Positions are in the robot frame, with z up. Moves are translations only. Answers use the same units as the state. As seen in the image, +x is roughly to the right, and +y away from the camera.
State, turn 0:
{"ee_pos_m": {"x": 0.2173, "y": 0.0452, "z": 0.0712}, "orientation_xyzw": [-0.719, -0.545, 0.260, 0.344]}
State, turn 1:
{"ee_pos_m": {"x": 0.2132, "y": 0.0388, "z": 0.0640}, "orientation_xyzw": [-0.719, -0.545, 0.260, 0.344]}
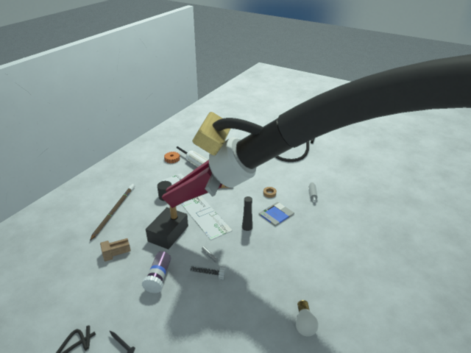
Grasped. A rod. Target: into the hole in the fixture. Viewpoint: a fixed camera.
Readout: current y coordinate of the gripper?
0.0388
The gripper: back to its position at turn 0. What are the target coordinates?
{"x": 0.2173, "y": 0.0452, "z": 0.0712}
